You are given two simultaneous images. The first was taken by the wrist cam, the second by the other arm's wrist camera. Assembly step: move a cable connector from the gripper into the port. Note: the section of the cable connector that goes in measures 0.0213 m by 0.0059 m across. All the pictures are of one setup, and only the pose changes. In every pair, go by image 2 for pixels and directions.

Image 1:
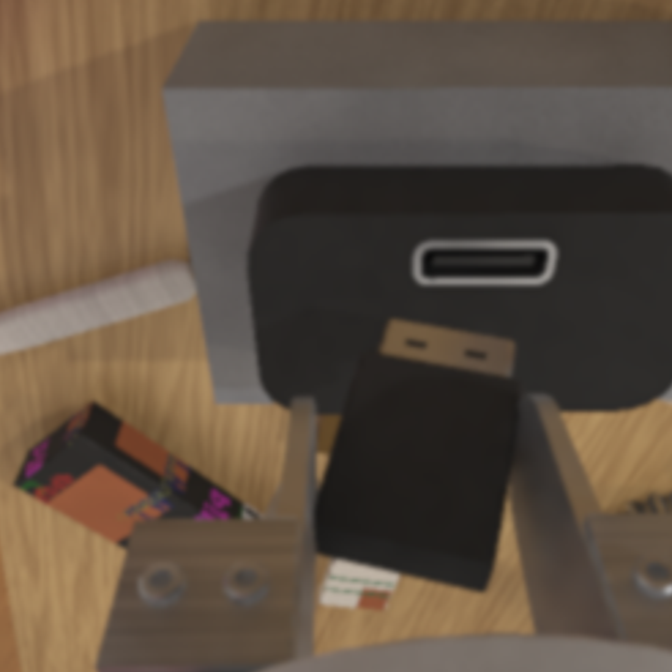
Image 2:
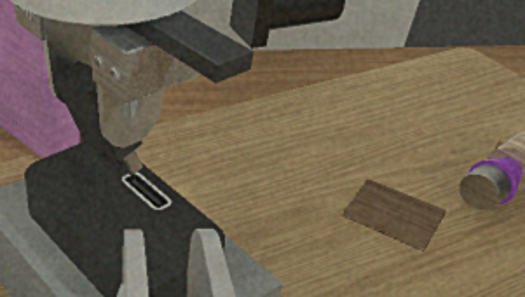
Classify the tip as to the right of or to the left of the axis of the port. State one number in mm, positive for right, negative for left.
-9.6

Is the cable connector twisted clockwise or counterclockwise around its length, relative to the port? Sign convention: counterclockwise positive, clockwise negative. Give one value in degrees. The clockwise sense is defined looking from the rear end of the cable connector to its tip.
0

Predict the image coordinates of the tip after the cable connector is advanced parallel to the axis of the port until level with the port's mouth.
x=121, y=187

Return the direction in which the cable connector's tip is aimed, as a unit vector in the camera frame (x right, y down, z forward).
[0.36, 0.72, 0.59]

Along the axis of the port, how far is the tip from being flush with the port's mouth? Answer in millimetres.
12.2 mm

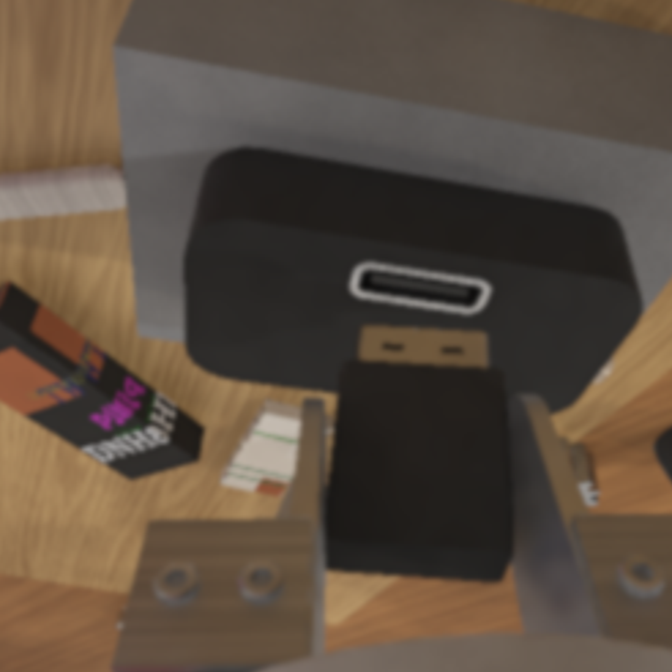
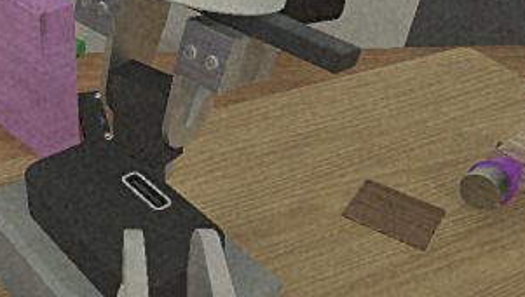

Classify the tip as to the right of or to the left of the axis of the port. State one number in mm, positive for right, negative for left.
+0.1

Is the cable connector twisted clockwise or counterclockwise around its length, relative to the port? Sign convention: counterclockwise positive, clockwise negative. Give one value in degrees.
+11

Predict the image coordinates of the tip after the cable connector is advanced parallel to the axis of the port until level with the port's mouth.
x=146, y=190

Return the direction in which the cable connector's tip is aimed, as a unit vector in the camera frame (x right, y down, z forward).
[0.03, 0.75, 0.66]

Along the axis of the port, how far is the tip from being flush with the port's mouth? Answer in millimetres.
11.3 mm

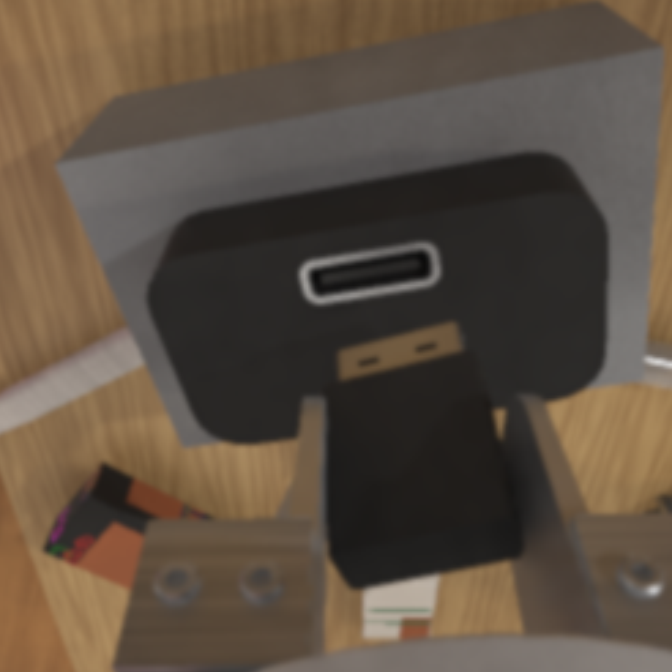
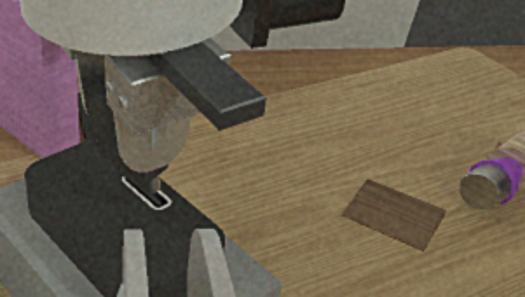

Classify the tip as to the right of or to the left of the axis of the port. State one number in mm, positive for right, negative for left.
-4.0

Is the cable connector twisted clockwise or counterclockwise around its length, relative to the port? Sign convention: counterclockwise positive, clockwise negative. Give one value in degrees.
+6

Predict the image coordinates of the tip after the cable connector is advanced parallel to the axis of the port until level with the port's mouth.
x=135, y=202

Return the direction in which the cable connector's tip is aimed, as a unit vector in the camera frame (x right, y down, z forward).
[0.14, 0.63, 0.76]

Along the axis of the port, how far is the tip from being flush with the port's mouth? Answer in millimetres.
12.3 mm
